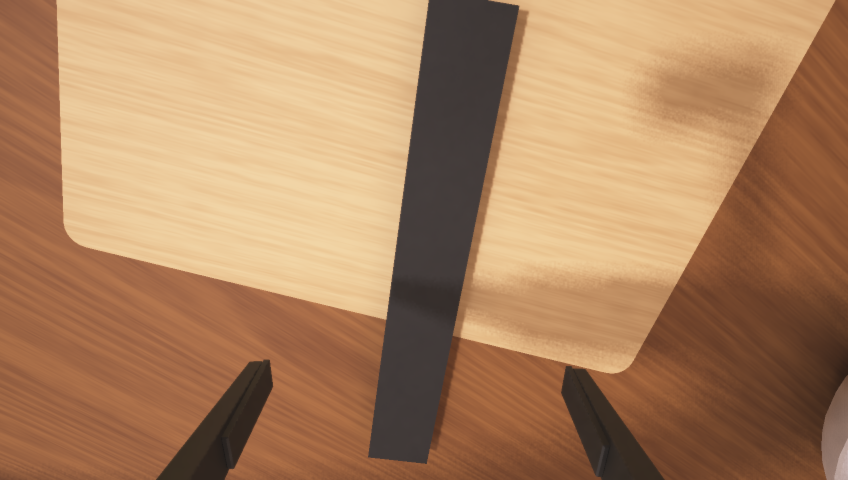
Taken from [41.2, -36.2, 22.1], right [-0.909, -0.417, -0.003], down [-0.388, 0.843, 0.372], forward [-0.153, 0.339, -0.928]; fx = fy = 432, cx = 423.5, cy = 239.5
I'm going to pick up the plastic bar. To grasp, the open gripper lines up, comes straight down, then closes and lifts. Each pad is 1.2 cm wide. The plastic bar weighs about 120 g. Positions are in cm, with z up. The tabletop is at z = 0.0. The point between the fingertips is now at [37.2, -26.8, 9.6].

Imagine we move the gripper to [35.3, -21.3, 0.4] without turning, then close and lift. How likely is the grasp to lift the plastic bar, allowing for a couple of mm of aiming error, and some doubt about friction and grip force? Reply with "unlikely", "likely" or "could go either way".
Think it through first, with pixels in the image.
Open fingertips: [325, 351] and [497, 355]
Their height above the table: 0.4 cm
Way in: clear.
The fingers overlap it by 0.9 cm from their tips.
Width at the pads: 4.0 cm
Once gripped, the pads press on it about 5° from head-on.
Weight: about 120 g
Center of mass: [427, 273], 5.6 cm horizontally from the middle of where it's gripped
The pads can hold that.
Answer: likely

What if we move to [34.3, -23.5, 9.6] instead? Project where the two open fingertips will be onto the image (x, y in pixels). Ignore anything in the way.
[318, 460] and [582, 466]

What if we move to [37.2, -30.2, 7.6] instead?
[316, 271] and [594, 278]

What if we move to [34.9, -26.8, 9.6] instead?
[331, 393] and [616, 400]

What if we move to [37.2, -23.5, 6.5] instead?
[272, 382] and [504, 387]

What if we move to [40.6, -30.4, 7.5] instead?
[227, 230] and [516, 237]

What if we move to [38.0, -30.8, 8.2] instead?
[295, 255] and [590, 262]
